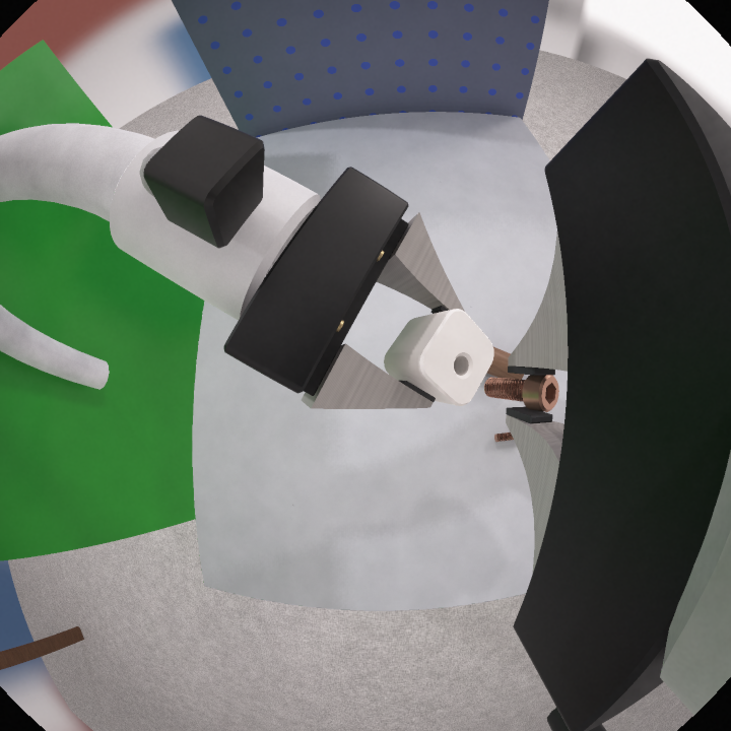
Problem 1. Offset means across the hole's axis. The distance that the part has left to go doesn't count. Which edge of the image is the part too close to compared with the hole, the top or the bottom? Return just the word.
bottom

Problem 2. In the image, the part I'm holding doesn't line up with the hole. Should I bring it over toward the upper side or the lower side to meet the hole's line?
upper
